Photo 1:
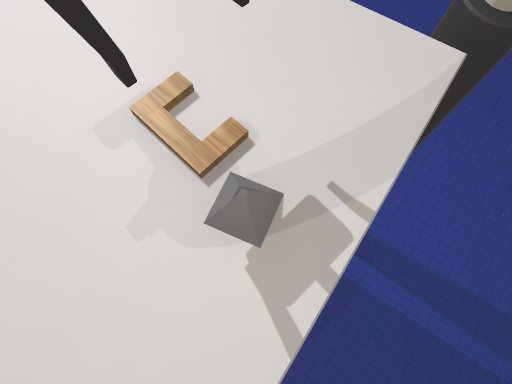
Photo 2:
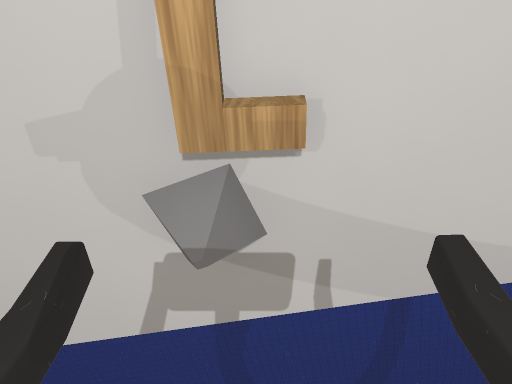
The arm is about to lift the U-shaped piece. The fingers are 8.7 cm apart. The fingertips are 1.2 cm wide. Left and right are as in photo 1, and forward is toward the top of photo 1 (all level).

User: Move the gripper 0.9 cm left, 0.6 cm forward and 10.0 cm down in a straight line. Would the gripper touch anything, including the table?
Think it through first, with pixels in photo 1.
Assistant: Path of the gripper's tip: [186, 37] to [198, 118]
Height above the table: 11.4 cm to 1.5 cm
Nothing is in the way.
Answer: No.
